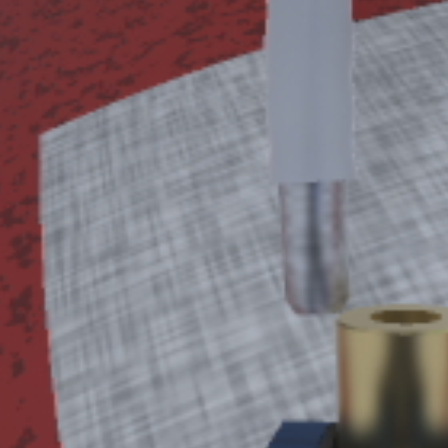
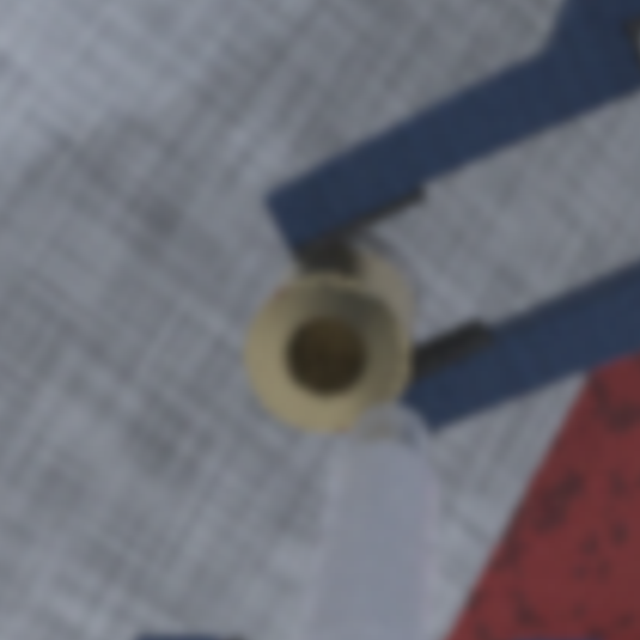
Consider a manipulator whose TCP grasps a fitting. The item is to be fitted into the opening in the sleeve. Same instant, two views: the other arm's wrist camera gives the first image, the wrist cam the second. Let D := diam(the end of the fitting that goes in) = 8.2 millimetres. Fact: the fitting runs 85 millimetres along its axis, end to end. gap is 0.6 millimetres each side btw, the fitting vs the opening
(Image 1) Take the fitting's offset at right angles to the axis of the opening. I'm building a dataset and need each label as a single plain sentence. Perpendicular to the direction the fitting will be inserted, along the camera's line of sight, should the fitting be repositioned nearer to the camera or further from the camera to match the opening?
It should be repositioned further from the camera.
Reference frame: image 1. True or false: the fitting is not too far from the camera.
True
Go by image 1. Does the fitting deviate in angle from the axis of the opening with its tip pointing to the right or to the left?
Right
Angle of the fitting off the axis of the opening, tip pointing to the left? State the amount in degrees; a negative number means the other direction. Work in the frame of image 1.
-2
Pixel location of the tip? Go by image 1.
(318, 310)
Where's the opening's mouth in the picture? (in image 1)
(405, 316)
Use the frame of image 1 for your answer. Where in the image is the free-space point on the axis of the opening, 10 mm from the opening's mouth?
(406, 238)
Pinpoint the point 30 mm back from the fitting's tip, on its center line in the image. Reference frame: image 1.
(309, 68)
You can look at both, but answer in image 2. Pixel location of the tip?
(390, 434)
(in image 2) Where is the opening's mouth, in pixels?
(325, 357)
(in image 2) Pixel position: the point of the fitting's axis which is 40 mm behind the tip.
(370, 601)
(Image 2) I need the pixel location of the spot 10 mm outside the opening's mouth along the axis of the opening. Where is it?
(313, 384)
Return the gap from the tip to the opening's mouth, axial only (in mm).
1.2 mm
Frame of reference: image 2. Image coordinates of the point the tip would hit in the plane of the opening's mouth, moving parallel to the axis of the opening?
(390, 430)
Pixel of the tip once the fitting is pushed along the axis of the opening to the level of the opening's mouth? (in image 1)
(318, 319)
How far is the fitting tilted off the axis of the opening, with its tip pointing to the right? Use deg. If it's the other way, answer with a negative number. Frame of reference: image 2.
-2
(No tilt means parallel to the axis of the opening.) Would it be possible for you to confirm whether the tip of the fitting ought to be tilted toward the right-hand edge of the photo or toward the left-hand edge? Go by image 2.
It ought to be tilted toward the right-hand edge.
